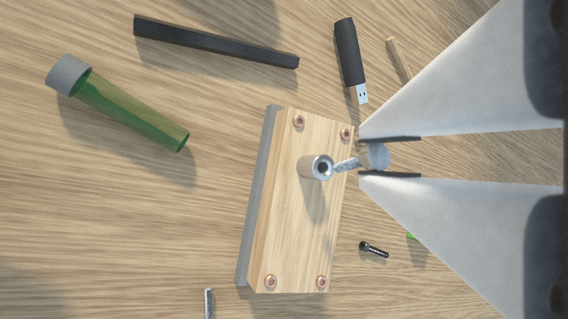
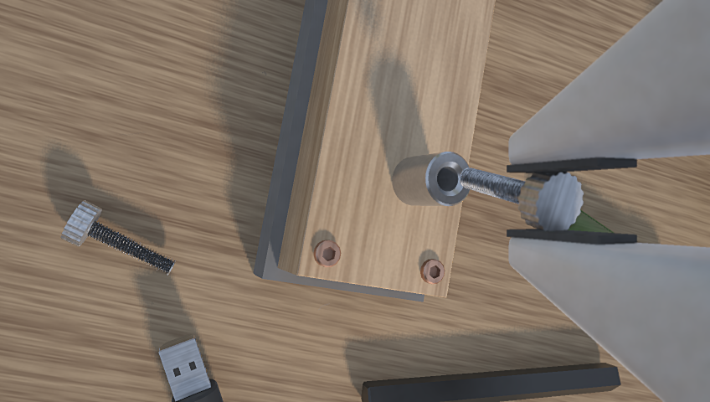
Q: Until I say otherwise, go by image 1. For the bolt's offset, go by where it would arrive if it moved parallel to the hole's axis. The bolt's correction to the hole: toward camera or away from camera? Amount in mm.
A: Toward camera, 1 mm.
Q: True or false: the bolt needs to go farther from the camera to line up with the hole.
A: False
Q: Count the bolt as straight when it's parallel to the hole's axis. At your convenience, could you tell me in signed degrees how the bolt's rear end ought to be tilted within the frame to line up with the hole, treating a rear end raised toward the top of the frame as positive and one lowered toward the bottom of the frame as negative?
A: -11°
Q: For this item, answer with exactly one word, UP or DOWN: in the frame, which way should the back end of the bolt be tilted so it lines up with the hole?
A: DOWN
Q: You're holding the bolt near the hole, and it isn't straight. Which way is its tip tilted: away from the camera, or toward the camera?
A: away
